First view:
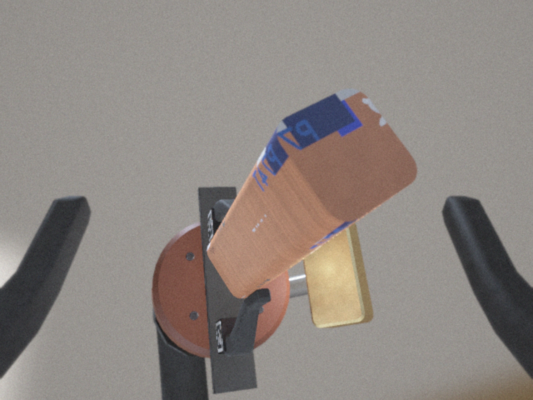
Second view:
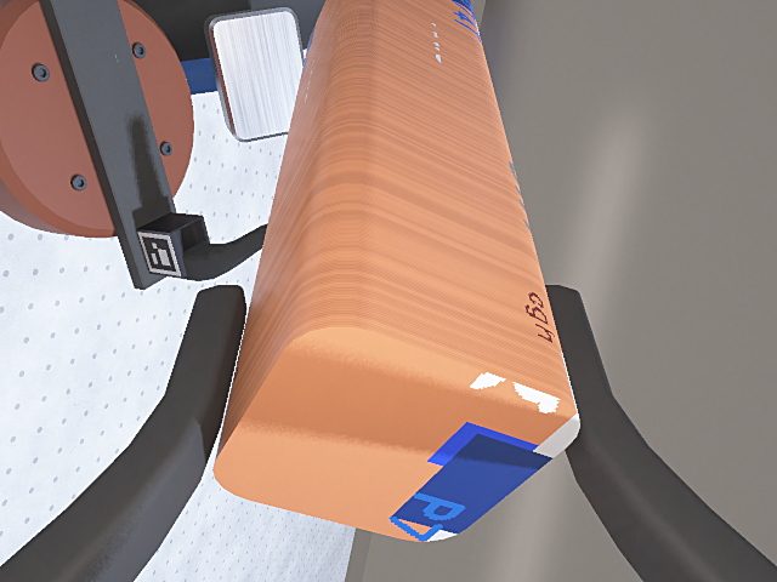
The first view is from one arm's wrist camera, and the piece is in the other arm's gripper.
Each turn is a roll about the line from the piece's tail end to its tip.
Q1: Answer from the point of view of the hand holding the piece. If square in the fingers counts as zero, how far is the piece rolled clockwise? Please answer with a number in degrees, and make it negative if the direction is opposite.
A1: 28

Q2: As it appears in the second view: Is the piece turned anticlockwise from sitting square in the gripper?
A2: no

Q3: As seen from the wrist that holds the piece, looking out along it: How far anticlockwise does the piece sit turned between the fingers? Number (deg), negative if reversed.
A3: -28
